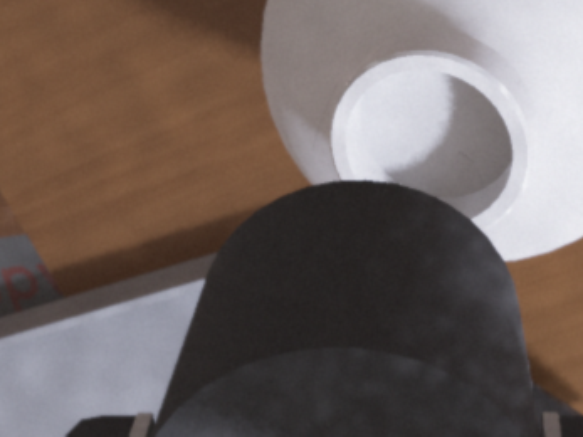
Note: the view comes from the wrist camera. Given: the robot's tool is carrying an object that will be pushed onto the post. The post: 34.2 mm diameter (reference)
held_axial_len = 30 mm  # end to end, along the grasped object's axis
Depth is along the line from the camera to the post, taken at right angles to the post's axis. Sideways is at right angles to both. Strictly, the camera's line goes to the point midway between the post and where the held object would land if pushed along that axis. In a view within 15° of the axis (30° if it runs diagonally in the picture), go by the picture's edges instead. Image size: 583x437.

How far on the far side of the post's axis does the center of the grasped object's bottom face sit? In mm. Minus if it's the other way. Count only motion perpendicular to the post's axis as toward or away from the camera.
-1.6

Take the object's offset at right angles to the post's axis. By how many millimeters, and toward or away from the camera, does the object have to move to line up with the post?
1.6 mm away from the camera.

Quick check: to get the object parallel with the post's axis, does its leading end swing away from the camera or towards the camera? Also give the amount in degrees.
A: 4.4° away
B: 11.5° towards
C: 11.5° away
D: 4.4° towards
D

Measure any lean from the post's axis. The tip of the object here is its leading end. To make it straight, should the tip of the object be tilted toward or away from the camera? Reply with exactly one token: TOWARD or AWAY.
TOWARD

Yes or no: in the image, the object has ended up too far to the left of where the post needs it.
No

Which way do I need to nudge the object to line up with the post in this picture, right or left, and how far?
Left, 0.6 mm

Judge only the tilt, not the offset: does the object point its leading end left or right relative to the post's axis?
left

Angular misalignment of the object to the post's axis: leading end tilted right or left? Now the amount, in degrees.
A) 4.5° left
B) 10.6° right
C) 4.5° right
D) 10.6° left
D

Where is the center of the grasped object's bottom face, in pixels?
[359, 323]

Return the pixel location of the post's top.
[427, 149]

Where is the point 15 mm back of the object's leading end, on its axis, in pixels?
[351, 412]

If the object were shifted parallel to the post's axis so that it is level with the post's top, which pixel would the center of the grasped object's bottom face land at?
[434, 142]

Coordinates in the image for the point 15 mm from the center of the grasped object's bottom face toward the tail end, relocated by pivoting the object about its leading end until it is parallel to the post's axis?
[323, 411]
